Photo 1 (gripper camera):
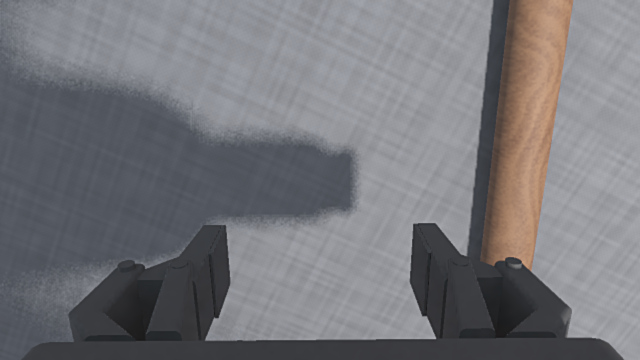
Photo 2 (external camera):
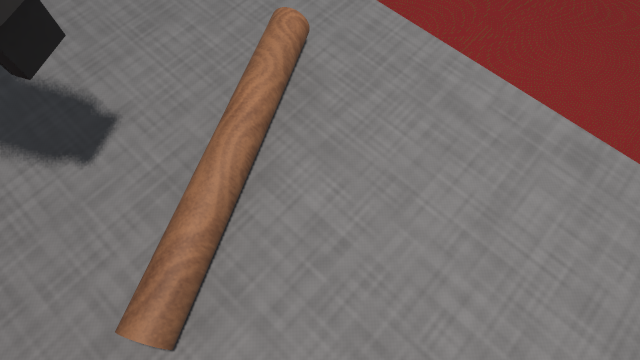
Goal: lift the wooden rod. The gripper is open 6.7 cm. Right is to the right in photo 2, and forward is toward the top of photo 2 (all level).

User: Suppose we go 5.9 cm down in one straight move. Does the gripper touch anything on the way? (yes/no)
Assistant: no
